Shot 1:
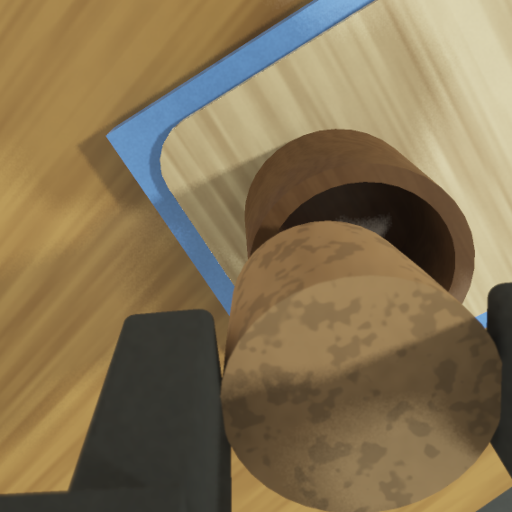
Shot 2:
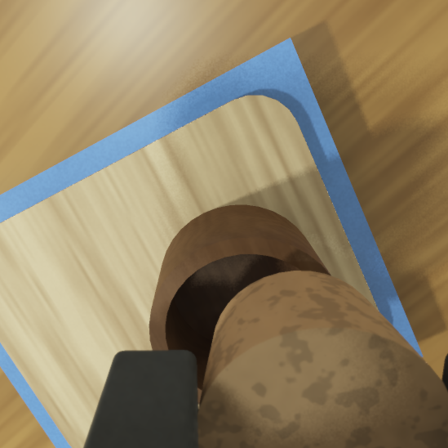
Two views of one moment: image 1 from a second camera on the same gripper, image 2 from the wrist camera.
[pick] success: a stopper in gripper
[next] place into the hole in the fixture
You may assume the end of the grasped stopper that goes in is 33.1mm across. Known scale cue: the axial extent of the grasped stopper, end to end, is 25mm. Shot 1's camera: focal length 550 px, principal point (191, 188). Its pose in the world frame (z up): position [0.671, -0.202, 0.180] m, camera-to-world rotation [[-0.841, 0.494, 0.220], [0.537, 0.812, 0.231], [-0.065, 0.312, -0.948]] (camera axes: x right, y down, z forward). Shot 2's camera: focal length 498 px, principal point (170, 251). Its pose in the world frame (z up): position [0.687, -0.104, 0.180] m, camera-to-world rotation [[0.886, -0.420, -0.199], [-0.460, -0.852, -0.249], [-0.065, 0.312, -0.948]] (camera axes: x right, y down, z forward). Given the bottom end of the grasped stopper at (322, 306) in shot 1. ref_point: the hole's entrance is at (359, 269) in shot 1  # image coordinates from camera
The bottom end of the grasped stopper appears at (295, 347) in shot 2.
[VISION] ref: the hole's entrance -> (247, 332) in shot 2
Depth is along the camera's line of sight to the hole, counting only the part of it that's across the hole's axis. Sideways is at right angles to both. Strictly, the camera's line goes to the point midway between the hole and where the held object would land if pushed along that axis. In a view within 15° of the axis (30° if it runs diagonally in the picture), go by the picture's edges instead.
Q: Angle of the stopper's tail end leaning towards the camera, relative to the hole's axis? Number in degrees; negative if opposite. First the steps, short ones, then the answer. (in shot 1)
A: Leading end at (322, 306)
20 mm back along its center line: (351, 379)
If it were straight, that would be at (347, 383)
The difference has a component of 2.2 px nearer to the camera
At about 6.37 px/mm, that's 2.2 / 6.37 = 0.3 mm
Its tail end leans asin(0.3 / 20) = 1° that way, so its leading end points further from the camera
Final answer: 1
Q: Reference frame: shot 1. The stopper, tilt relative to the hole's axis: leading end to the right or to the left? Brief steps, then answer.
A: Leading end at (322, 306)
20 mm back along its center line: (351, 379)
If it were straight, that would be at (347, 383)
The difference has a component of 5.1 px to the right
At about 7.57 px/mm, that's 5.1 / 7.57 = 0.7 mm
Its tail end leans asin(0.7 / 20) = 2° that way, so its leading end points to the left
Final answer: Left
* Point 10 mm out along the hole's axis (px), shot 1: (373, 297)
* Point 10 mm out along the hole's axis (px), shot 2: (251, 357)
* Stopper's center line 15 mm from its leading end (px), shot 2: (309, 397)
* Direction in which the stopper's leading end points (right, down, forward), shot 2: [0.09, -0.34, 0.94]
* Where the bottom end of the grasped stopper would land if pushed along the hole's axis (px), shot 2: (288, 325)
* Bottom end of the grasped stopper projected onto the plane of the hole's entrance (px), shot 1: (314, 280)
